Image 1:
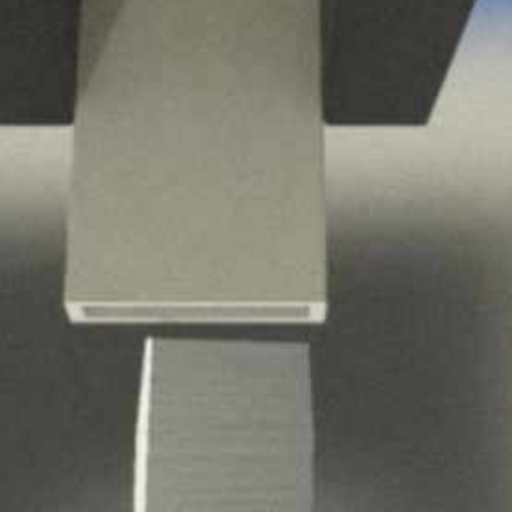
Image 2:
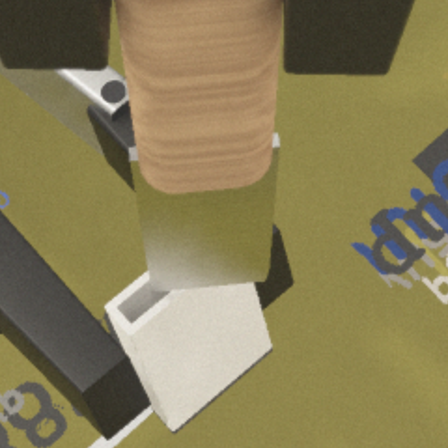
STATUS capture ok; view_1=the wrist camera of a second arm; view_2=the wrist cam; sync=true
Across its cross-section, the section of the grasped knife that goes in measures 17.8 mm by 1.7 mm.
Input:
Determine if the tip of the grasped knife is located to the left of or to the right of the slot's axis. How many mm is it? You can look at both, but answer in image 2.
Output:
right, 4.7 mm
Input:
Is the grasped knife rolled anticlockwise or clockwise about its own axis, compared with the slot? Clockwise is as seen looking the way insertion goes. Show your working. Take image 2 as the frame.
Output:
Across its tip, its midline runs from (154, 289) to (264, 278)
Matched to the slot, that would run from (166, 320) to (251, 248)
So it's rolled about 35° clockwise
Answer: clockwise
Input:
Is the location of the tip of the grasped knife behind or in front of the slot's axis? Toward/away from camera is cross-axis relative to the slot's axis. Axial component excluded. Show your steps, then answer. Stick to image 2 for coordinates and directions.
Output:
Image 2: tip at (209, 284), slot at (173, 274)
Image 1: tip at (229, 341), slot at (196, 312)
Let g be the gap along the axis, d the offset away from image 2's camera, and s the offset to the right in image 2
s ≈ 4.7 mm
In image 2 it looks -3.3 mm out along the axis: 0.44 g + 0.9 d - 0.02 s = -3.3
In image 1 it looks 2.5 mm out along the axis: 0.97 g - 0.25 d + 0.08 s = 2.5
Solving: g = 1.1 mm, d = -4.1 mm
Answer: in front
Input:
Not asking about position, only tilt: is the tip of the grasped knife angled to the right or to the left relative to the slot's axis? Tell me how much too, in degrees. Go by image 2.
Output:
left, 4 degrees
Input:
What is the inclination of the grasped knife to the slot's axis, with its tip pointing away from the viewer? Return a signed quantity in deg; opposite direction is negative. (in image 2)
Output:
13
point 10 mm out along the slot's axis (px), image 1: (194, 427)
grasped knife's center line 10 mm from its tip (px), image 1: (226, 455)
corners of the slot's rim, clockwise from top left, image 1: (81, 306), (310, 306), (309, 318), (85, 318)
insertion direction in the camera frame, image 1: [0.00, -0.90, 0.43]
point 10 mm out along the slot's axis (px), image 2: (163, 246)
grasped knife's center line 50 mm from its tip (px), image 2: (206, 190)
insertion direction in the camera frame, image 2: [0.12, 0.57, 0.82]
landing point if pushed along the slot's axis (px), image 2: (210, 287)
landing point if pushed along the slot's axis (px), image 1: (229, 328)
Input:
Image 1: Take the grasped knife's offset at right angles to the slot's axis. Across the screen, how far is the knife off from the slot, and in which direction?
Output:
3.0 mm to the right
